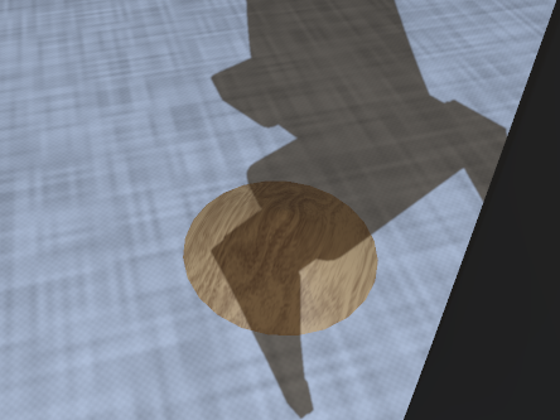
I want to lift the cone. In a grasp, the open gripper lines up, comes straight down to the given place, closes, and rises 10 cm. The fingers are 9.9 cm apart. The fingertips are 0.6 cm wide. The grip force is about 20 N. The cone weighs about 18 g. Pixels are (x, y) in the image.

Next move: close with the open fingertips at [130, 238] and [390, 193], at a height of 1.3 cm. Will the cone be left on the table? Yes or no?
Yes
